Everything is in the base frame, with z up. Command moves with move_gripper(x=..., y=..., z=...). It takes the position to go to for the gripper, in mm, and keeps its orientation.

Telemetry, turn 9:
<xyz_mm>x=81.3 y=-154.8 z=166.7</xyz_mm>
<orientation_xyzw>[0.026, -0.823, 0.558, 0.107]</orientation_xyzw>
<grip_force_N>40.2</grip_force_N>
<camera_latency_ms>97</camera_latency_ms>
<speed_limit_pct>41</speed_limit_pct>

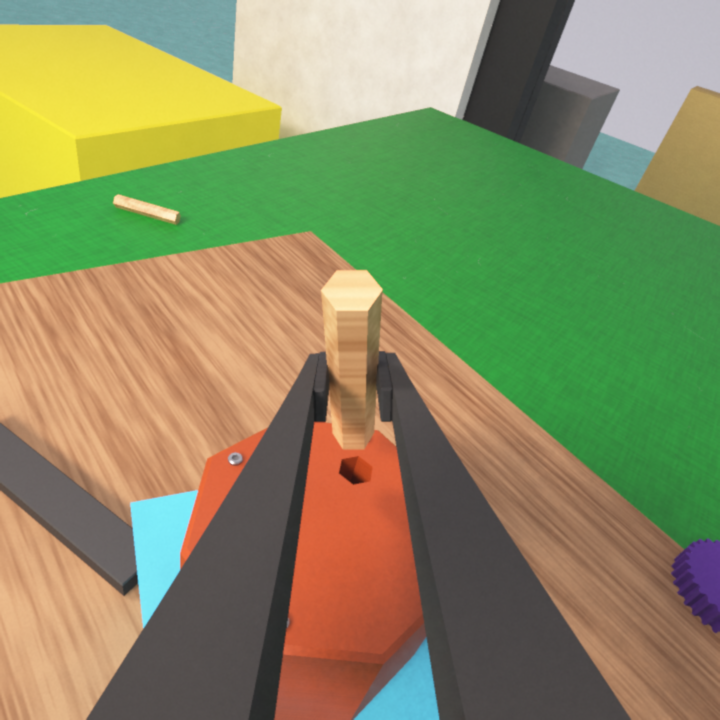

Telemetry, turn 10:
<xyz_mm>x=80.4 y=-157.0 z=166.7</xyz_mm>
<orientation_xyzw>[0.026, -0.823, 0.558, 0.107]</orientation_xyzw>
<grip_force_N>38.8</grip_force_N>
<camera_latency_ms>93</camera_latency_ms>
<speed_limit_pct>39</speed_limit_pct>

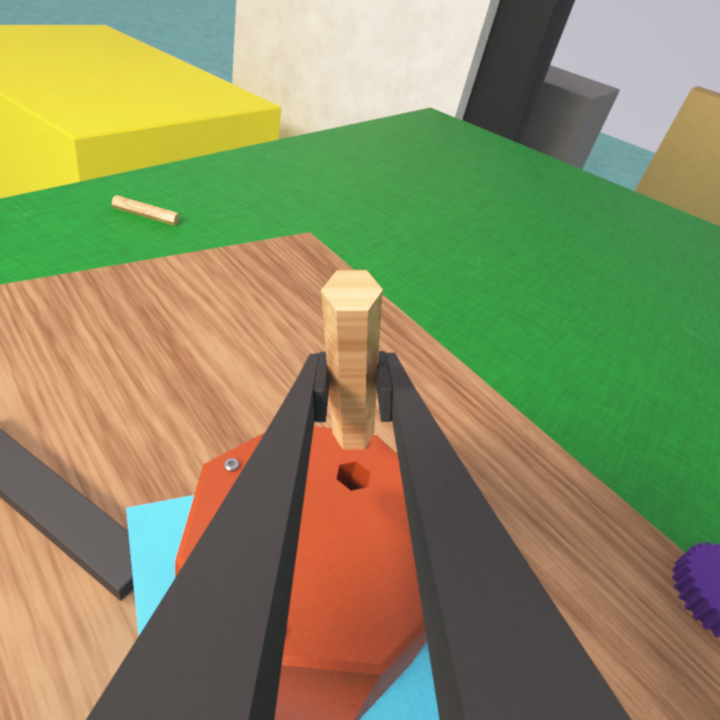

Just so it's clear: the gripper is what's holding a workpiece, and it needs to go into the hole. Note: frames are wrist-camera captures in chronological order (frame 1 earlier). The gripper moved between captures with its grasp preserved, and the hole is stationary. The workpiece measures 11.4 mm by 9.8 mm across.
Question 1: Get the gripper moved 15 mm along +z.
move_gripper(x=80.4, y=-157.0, z=181.7)

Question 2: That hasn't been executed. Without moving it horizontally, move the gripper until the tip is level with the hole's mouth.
move_gripper(x=80.4, y=-157.0, z=144.2)
